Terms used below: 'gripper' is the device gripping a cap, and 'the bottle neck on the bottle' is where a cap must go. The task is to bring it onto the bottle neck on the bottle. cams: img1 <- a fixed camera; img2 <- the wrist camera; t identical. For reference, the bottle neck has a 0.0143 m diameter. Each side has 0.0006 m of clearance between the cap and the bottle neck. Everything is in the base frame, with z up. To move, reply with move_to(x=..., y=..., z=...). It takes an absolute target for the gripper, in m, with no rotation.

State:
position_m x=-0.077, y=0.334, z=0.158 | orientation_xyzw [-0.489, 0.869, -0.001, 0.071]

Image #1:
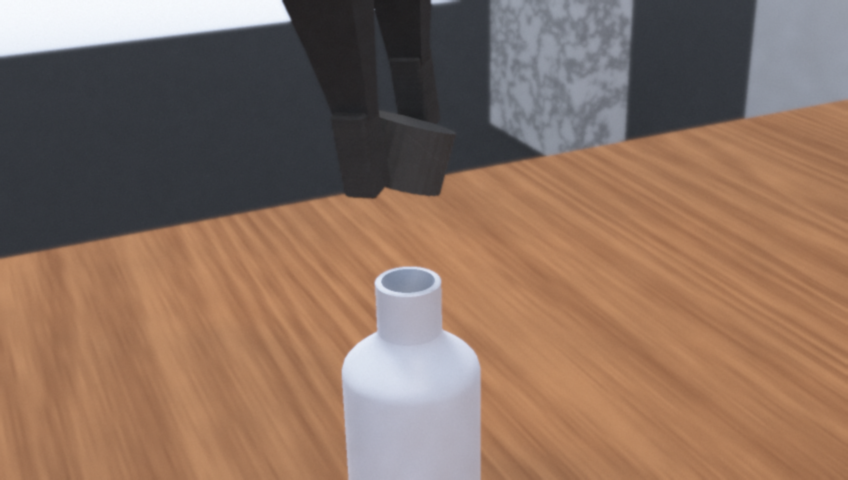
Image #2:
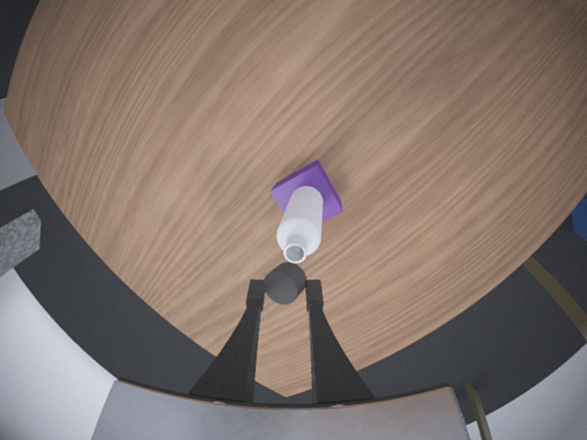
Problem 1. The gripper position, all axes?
x=-0.077, y=0.334, z=0.158
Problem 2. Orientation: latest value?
[-0.489, 0.869, -0.001, 0.071]
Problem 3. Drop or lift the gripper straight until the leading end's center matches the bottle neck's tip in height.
move_to(x=-0.077, y=0.334, z=0.135)
